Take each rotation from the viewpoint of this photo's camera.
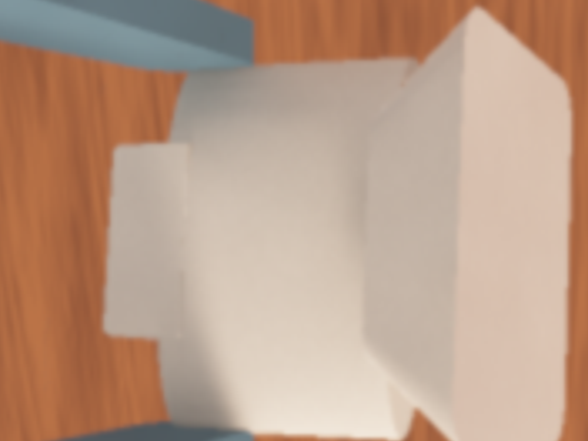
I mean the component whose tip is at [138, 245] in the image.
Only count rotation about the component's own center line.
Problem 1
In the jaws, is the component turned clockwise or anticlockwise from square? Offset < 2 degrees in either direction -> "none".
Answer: Clockwise
